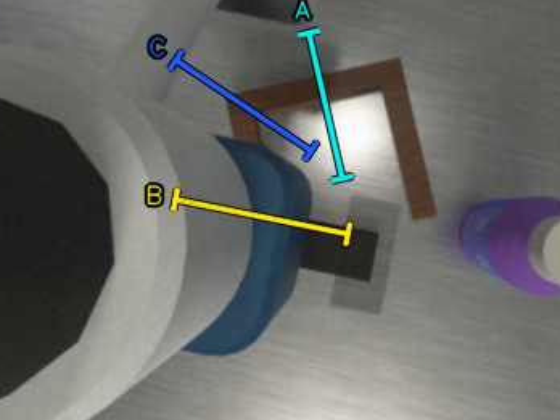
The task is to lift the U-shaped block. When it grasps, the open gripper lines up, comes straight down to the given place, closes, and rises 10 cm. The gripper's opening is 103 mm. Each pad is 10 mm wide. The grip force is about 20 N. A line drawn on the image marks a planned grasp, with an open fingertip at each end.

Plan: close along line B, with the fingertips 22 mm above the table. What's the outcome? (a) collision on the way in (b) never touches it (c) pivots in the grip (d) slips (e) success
b
